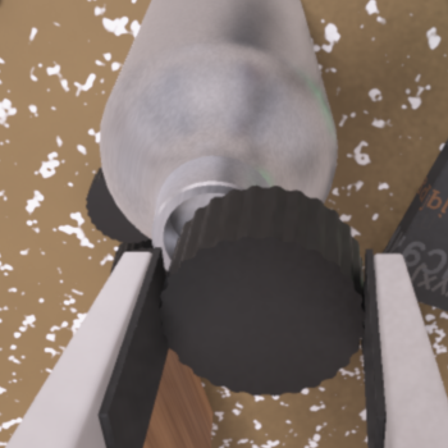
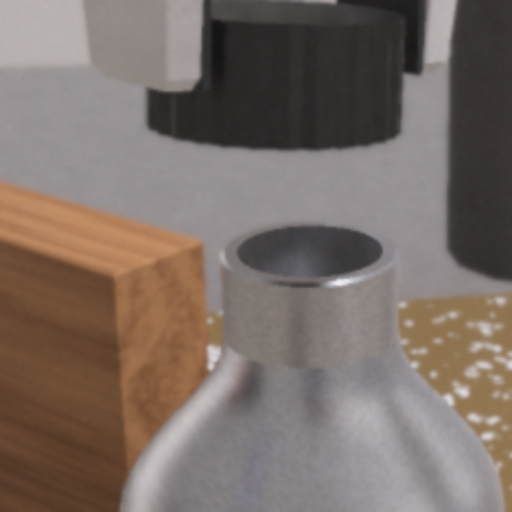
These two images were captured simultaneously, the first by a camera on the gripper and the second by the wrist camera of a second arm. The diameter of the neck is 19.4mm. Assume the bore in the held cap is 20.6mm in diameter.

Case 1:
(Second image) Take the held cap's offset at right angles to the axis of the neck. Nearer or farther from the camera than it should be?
nearer

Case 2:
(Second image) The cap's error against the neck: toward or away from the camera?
Toward

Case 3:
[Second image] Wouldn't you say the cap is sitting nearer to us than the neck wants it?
Yes

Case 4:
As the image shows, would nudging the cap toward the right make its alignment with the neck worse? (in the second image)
No

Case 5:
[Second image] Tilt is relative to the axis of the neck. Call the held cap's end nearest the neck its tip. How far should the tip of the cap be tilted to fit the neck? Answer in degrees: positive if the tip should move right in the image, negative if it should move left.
+2°

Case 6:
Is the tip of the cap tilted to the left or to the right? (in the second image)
The tip is tilted to the left.

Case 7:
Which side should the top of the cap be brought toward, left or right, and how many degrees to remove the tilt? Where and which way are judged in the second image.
Left, 2°

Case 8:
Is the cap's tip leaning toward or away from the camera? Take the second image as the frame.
It's leaning toward the camera.

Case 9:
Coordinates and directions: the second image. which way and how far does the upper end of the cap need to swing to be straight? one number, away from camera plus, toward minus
-6°
